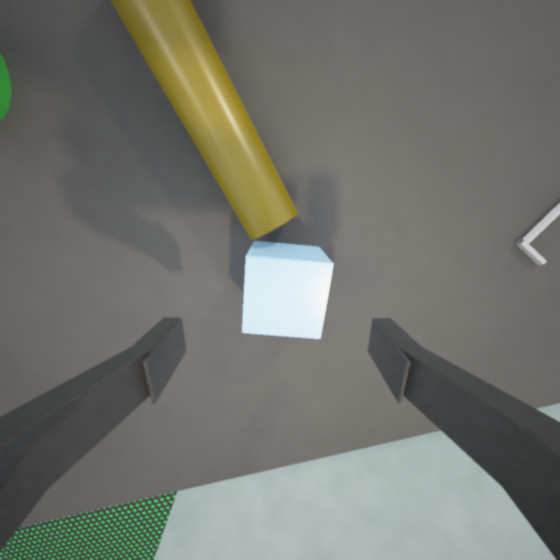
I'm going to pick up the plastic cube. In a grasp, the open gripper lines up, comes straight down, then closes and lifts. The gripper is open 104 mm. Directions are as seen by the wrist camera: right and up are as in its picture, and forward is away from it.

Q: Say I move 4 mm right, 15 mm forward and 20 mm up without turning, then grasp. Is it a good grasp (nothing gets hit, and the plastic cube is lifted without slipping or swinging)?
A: Yes

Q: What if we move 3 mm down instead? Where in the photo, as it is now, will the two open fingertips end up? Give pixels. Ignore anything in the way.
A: [184, 340] and [369, 340]

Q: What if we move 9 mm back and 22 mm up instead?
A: [177, 297] and [375, 297]
